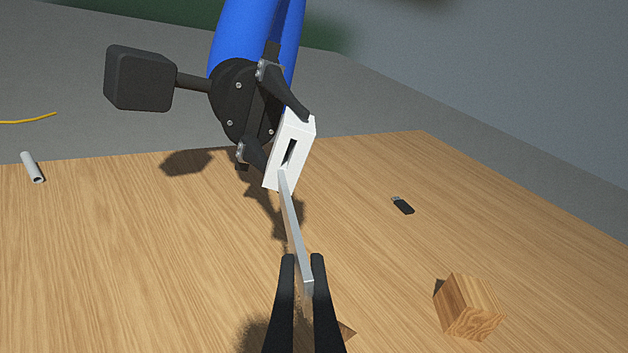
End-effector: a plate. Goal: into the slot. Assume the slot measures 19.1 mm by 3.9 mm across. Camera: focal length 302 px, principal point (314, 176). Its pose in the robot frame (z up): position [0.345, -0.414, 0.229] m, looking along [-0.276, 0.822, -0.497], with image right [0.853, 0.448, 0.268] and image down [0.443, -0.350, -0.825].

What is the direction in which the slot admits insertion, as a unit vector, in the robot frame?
[-0.48, 0.88, -0.06]
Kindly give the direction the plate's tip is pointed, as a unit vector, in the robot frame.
[-0.63, 0.77, -0.08]
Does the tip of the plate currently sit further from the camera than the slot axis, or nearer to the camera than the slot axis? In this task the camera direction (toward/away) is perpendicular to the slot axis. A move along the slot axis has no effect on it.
further
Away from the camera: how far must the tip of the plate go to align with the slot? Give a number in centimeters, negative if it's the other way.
-1.4
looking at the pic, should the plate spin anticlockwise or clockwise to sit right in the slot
clockwise
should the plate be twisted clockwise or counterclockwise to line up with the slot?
clockwise
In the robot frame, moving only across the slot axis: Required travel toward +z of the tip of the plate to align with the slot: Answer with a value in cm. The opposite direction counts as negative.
1.5
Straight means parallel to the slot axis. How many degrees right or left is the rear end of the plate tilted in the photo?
11° right.
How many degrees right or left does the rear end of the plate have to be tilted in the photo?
11° left.
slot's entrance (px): (288, 154)
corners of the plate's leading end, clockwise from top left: (277, 169), (283, 169), (284, 197), (278, 197)
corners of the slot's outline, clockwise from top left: (290, 138), (297, 141), (286, 169), (280, 167)
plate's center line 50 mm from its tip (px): (295, 242)
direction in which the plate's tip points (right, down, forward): [-0.21, -0.48, 0.85]
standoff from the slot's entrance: 0.9 cm
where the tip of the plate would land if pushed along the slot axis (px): (282, 176)
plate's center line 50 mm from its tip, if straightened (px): (273, 242)
